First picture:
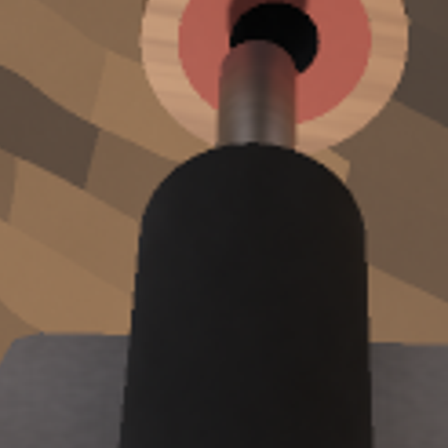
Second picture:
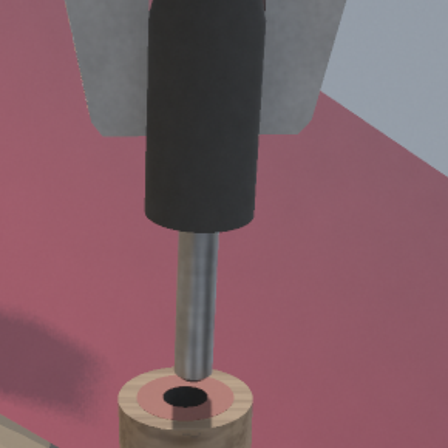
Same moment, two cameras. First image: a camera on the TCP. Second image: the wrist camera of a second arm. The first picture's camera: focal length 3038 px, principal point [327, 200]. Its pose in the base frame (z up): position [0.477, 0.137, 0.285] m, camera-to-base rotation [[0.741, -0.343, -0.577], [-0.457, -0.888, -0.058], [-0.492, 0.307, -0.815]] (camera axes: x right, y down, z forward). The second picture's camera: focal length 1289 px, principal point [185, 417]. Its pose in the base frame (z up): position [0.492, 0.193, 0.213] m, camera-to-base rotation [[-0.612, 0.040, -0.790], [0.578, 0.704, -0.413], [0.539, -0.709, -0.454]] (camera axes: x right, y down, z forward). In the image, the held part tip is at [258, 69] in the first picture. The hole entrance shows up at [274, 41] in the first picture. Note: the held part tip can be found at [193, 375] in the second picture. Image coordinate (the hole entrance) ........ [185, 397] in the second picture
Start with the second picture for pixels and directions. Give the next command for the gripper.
Shift the held part 0.8 mm to the left and 0.7 mm toward the viewer. Then slide it straight in.
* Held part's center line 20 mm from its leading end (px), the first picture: [252, 264]
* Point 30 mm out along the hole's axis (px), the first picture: [287, 353]
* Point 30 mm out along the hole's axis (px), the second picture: [185, 114]
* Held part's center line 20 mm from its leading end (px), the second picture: [200, 193]
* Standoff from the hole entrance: 2.2 mm
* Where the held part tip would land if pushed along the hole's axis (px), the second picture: [192, 394]
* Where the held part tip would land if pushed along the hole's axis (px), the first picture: [257, 50]

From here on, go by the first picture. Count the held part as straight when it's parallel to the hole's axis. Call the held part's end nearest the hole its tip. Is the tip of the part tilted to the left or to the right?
The tip is tilted to the right.

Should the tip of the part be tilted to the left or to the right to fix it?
The tip should be tilted to the left.
